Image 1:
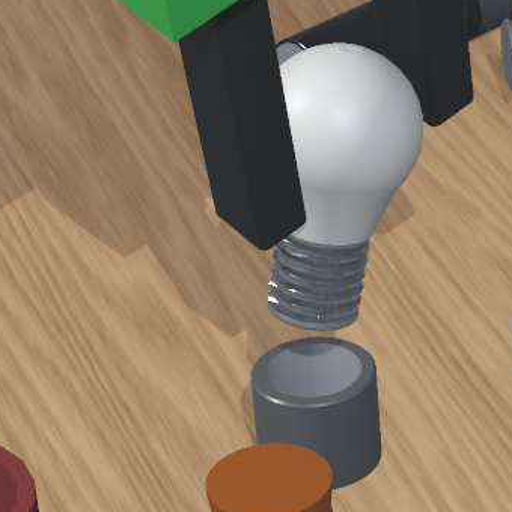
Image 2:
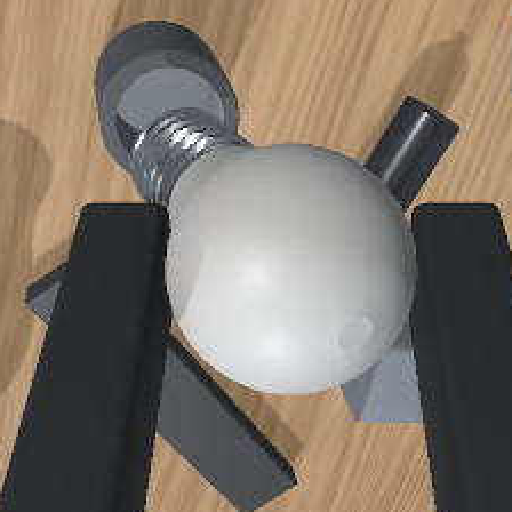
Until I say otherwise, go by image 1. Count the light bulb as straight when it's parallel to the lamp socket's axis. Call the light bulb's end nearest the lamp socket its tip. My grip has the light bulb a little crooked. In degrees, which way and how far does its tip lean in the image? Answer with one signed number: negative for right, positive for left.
12°
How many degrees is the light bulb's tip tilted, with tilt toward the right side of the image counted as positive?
-12°
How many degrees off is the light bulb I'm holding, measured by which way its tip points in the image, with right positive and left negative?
-12°
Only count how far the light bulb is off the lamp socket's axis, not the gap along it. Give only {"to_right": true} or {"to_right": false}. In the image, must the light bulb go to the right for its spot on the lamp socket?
{"to_right": false}
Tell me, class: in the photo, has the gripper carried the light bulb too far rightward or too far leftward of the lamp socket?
It has carried it too far rightward.
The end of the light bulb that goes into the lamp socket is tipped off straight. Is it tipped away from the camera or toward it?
toward
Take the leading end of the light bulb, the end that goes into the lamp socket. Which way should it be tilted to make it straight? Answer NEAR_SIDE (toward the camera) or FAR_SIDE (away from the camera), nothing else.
FAR_SIDE
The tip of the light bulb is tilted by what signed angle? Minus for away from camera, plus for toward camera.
+7°
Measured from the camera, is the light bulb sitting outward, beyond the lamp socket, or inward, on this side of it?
Inward
